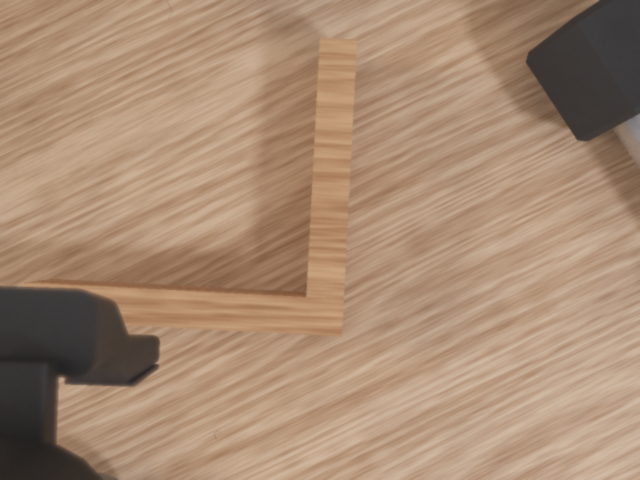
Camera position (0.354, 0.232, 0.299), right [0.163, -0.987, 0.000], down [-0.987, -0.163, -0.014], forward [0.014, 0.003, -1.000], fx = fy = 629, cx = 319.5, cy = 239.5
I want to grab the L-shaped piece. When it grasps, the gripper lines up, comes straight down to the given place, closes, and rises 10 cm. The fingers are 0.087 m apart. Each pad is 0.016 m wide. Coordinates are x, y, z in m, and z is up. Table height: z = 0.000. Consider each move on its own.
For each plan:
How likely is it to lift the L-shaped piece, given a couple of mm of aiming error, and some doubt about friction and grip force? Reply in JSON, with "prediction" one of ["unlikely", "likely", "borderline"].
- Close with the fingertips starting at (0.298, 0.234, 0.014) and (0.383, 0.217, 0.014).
{"prediction": "unlikely"}
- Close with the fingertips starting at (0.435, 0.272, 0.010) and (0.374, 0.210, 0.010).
{"prediction": "likely"}
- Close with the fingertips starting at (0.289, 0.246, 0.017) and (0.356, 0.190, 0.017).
{"prediction": "unlikely"}
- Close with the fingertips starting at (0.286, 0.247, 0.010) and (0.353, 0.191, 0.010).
{"prediction": "unlikely"}
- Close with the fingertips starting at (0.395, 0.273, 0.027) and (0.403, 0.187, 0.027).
{"prediction": "likely"}
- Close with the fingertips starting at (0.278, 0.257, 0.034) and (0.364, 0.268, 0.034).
{"prediction": "unlikely"}
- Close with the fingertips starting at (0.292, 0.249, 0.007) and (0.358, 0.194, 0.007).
{"prediction": "unlikely"}
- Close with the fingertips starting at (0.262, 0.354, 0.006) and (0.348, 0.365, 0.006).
{"prediction": "borderline"}
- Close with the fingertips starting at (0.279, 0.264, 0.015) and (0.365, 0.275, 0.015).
{"prediction": "likely"}
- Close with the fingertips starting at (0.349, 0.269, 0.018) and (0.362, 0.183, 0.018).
{"prediction": "likely"}
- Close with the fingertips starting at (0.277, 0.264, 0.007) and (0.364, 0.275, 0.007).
{"prediction": "likely"}
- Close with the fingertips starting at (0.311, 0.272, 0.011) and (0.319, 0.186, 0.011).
{"prediction": "unlikely"}
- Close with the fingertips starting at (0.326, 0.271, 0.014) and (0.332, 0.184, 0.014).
{"prediction": "unlikely"}
